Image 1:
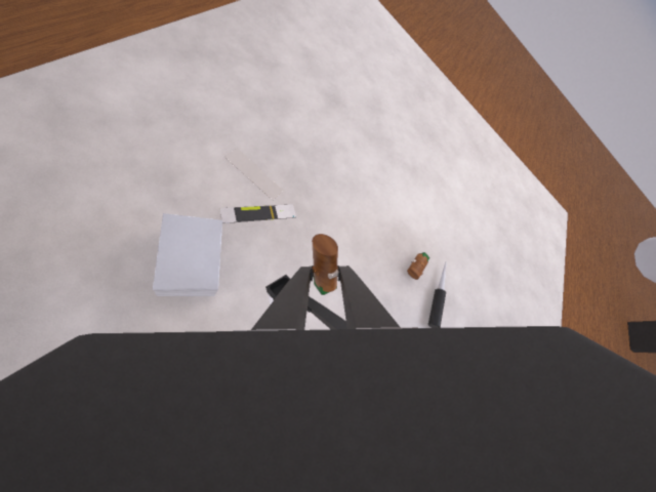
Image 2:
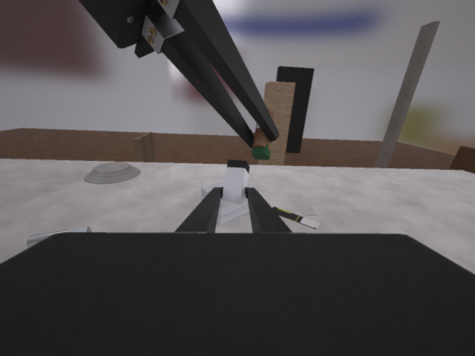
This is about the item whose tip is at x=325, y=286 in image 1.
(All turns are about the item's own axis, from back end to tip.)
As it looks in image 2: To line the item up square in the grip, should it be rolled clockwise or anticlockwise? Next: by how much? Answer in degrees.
anticlockwise, 30 degrees
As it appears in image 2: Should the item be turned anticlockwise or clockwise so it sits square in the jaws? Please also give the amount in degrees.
anticlockwise, 30 degrees
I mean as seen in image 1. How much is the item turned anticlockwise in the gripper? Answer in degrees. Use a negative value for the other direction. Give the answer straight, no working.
30
